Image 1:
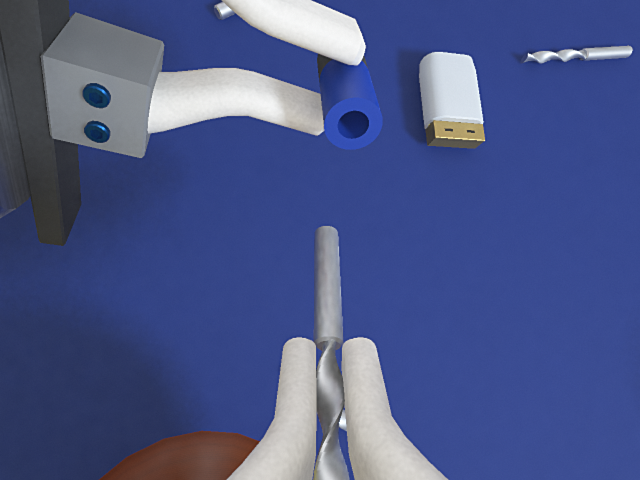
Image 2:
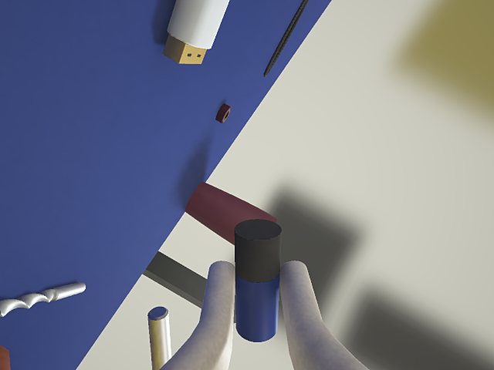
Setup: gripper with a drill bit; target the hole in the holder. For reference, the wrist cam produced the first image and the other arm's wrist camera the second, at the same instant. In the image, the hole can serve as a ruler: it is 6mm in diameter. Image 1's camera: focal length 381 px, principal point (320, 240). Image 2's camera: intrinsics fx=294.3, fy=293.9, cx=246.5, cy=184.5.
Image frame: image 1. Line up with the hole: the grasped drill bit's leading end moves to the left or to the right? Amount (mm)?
right, 8.6 mm
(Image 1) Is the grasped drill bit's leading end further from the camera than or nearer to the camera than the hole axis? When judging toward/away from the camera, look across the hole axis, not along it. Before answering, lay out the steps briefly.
Image 1: leading end at (326, 232), hole at (353, 125)
Image 2: leading end at (157, 311), hole at (256, 325)
Let g be the gap along the axis, d the offset away from image 1's camera, and s the offset to the right in image 1
s ≈ -8.6 mm
In image 1 it looks 23.1 mm out along the axis: 0.54 g + 0.84 d + 0.09 s = 23.1
In image 2 it looks -2.7 mm out along the axis: 0.73 g - 0.32 d - 0.61 s = -2.7
Solving: g = 1.2 mm, d = 27.6 mm
Final answer: further
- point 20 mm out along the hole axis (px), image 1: (367, 195)
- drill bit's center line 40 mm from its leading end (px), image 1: (329, 401)
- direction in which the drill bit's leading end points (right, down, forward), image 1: [-0.01, -0.75, 0.66]
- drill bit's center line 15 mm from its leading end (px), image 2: (161, 353)
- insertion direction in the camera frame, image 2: [0.00, -0.95, -0.31]
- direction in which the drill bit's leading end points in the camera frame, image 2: [0.02, -0.96, -0.27]
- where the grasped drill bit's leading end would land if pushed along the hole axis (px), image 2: (157, 308)
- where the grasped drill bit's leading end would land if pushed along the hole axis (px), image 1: (325, 228)
